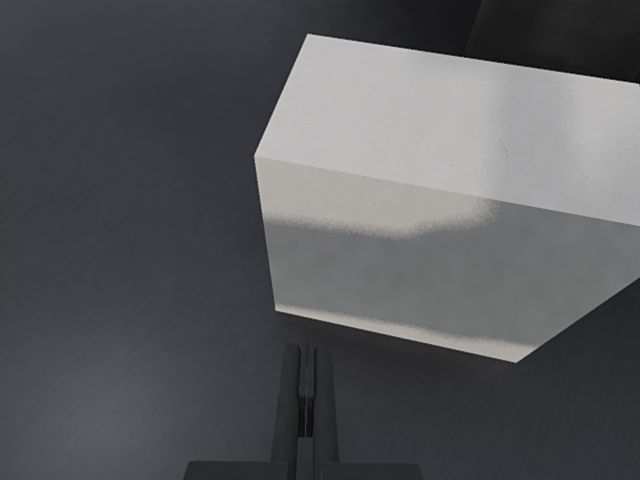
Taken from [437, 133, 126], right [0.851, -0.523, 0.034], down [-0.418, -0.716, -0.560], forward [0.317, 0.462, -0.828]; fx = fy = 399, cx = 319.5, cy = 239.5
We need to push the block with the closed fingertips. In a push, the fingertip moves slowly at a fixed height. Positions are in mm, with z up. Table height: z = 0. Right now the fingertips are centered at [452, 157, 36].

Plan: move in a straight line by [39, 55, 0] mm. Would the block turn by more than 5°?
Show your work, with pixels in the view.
The push goes from [307, 360] to [324, 150].
In the view, it goes mostly up.
The center of mass is at [424, 217].
The push's line passes left of the center of mass.
Pushing up, left of the center of mass, turns it clockwise.
Answer: Yes.

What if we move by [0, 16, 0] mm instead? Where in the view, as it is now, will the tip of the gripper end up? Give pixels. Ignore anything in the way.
[274, 305]
